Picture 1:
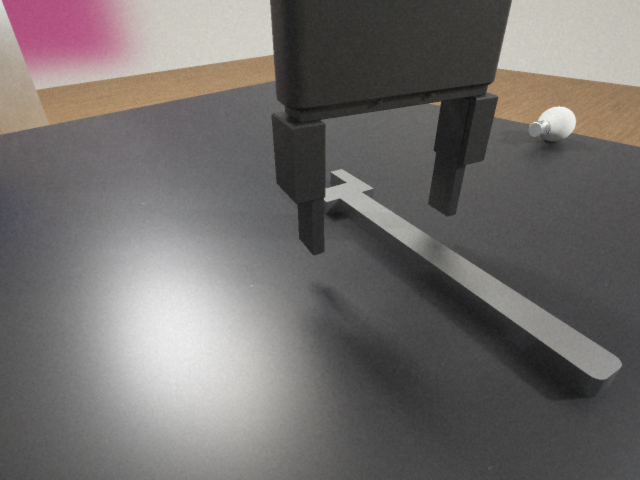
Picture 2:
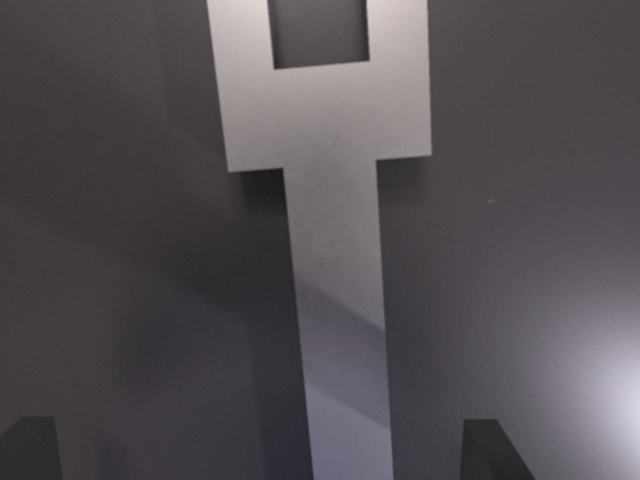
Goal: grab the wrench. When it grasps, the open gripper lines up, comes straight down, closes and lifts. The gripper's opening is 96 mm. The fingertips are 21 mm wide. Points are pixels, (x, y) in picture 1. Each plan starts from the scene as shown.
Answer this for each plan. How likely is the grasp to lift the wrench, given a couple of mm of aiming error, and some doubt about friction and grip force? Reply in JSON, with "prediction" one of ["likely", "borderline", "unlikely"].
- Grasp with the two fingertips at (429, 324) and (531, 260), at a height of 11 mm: {"prediction": "borderline"}
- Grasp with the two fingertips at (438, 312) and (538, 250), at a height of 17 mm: {"prediction": "unlikely"}
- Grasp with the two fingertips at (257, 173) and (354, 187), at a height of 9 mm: {"prediction": "unlikely"}
